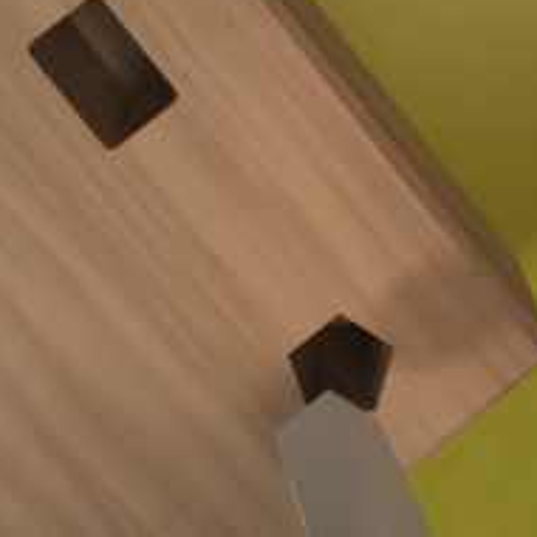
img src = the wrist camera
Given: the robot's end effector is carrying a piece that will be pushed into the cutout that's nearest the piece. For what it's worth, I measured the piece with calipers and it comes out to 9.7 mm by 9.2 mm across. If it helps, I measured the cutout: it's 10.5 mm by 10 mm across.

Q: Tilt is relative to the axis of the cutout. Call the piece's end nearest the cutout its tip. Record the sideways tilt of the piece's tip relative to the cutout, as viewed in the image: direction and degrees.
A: Left, 11°
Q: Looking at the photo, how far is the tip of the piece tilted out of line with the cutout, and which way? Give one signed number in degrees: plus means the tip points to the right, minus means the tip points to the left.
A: -11°
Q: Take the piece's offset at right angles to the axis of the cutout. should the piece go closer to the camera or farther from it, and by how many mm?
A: closer to the camera, 2 mm
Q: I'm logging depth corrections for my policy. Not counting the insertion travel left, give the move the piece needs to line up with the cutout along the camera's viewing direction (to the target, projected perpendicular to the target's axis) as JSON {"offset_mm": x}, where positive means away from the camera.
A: {"offset_mm": -2}
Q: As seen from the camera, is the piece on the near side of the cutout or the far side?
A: far
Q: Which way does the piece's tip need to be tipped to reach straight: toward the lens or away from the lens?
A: Away from the lens, by 5°.
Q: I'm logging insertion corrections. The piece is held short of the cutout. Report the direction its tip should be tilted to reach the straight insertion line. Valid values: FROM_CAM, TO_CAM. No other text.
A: FROM_CAM
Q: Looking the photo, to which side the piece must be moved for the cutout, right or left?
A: Right
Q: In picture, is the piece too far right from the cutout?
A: No
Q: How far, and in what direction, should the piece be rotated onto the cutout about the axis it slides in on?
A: 3 degrees counterclockwise
